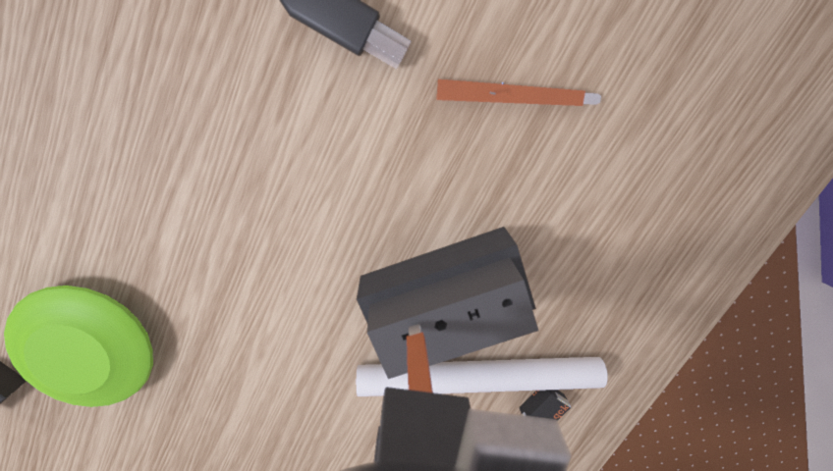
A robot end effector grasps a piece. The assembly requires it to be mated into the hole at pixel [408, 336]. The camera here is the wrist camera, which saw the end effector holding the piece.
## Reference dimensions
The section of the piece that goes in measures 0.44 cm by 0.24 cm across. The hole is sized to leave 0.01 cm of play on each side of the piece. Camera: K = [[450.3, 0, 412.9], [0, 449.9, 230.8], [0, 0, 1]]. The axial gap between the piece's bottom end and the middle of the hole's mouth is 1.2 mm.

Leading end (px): [414, 326]
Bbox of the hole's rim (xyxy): [401, 331, 414, 340]
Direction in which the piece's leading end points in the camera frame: [-0.05, -0.36, 0.93]
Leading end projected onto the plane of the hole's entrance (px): [414, 324]
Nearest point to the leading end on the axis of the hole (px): [408, 337]
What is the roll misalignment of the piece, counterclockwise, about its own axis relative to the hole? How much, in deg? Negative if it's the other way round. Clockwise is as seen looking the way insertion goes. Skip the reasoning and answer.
-3
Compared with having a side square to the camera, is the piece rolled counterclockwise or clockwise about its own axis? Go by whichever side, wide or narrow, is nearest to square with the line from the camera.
Counterclockwise
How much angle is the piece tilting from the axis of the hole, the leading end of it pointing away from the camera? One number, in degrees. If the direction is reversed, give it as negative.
-2
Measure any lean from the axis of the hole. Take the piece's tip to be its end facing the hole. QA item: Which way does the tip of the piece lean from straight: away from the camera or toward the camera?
The tip leans 2° toward the camera.
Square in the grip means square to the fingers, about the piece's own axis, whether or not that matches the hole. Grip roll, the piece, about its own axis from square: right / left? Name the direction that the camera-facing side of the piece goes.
Left
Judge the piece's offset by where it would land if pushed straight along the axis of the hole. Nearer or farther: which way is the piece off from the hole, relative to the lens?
Nearer
